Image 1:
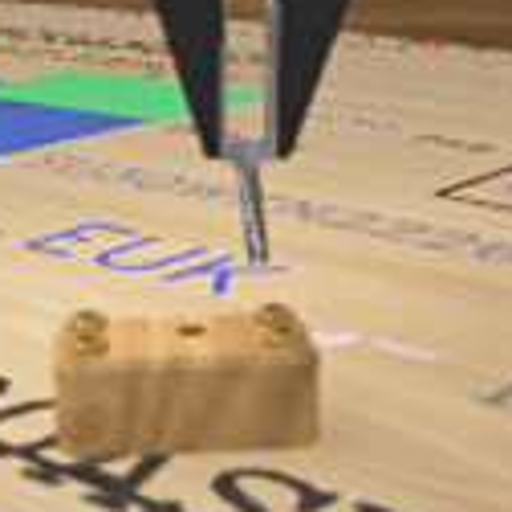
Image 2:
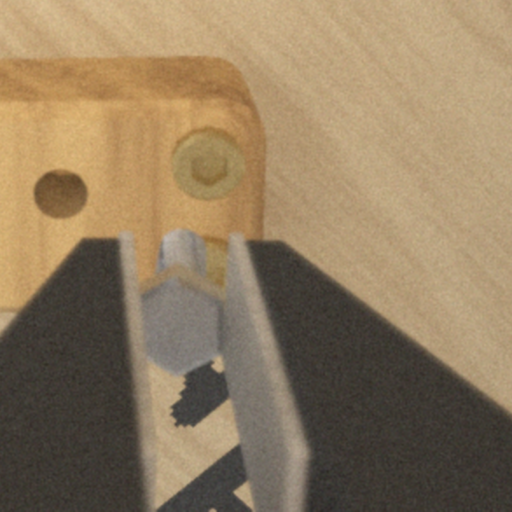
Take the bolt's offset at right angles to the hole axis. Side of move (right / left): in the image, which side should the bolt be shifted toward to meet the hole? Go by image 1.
Left
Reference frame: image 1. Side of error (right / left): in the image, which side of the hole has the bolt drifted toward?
Right
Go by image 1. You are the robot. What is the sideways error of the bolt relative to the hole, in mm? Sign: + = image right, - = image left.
+10.4 mm
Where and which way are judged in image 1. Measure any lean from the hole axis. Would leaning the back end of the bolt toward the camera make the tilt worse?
No
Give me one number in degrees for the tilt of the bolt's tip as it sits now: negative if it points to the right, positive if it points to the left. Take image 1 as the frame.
-6°
